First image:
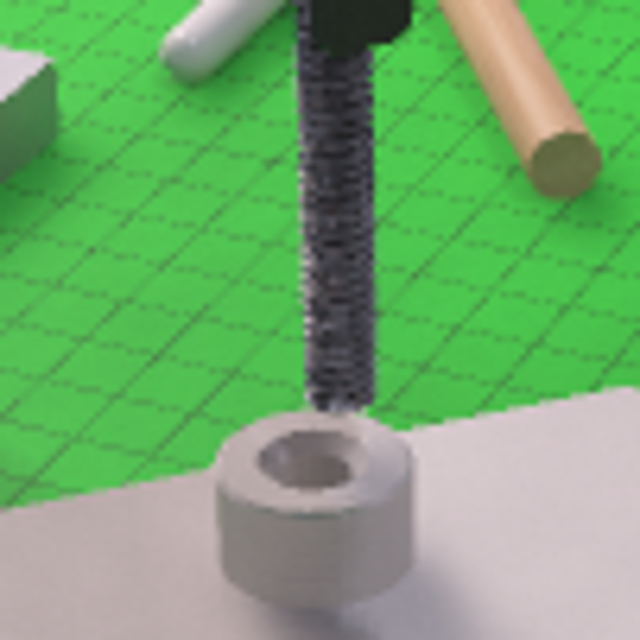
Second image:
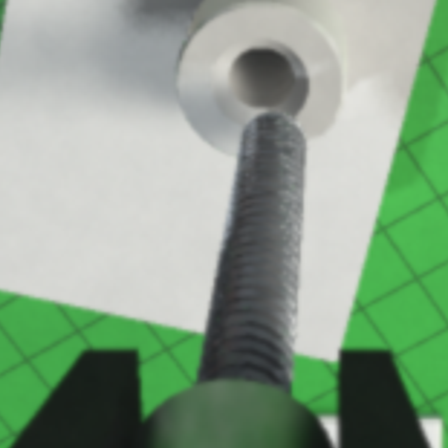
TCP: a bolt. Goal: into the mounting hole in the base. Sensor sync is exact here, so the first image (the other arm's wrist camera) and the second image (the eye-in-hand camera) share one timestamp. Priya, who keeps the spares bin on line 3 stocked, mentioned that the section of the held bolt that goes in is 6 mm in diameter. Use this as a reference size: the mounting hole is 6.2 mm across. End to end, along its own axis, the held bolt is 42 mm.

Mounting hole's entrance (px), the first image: (313, 459)
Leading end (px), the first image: (341, 397)
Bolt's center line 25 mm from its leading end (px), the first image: (335, 105)
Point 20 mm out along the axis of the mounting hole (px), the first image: (305, 234)
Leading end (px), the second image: (274, 139)
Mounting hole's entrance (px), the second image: (260, 84)
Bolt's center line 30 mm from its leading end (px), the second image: (244, 382)
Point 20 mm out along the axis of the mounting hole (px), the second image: (236, 200)
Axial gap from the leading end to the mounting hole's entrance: 4 mm
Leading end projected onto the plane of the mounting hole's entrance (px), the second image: (276, 120)
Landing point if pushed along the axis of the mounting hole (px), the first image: (342, 437)
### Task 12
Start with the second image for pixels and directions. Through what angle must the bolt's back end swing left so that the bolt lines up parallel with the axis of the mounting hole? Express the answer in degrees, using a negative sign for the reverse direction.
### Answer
+1
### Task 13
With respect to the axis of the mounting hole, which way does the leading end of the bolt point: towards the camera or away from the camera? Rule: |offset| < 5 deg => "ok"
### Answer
ok
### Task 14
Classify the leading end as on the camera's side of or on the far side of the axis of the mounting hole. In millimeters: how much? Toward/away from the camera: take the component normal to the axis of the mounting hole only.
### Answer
Far side, 3 mm
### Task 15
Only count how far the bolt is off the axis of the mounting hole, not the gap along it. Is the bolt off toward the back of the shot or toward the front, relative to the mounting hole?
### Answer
Toward the back
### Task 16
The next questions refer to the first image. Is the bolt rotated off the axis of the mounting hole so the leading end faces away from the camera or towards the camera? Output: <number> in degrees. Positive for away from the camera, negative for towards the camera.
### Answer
-1
